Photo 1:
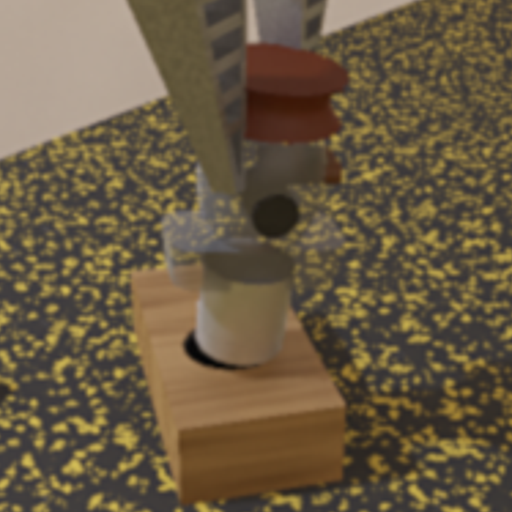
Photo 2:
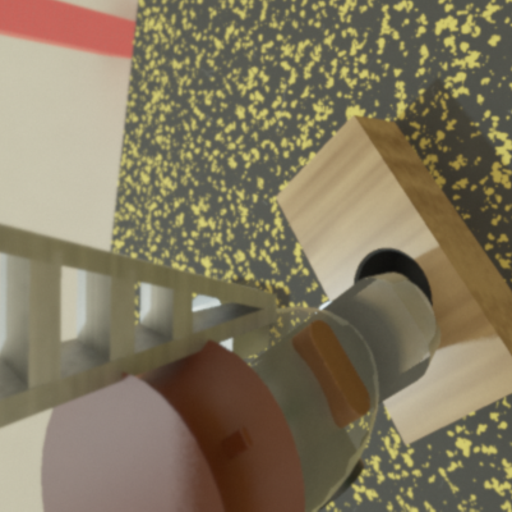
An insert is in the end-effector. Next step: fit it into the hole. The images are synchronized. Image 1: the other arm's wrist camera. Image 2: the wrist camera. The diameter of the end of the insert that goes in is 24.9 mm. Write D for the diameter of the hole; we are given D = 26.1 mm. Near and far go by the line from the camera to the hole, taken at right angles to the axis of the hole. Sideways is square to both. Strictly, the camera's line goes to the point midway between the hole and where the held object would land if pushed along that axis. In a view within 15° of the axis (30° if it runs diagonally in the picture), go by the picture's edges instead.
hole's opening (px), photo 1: (230, 343)
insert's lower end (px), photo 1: (239, 340)
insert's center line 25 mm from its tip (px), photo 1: (249, 264)
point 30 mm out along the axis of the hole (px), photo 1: (229, 251)
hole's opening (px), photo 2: (390, 294)
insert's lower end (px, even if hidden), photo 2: (395, 318)
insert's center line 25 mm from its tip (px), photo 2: (352, 351)
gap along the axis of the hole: 5 mm
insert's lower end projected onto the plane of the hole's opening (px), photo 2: (404, 313)
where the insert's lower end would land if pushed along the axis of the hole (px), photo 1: (239, 355)

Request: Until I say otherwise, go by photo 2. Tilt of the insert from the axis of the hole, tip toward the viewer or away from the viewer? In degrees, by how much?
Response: away, 6°

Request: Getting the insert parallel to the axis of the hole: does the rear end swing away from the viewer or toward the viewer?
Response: away

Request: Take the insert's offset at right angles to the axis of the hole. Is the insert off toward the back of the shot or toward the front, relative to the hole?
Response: Toward the front

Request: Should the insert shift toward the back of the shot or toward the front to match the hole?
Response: Toward the back

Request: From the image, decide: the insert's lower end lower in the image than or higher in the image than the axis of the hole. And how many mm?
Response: lower, 7 mm

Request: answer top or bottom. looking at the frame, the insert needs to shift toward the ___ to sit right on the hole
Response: top

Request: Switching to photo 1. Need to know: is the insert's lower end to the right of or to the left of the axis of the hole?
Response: right
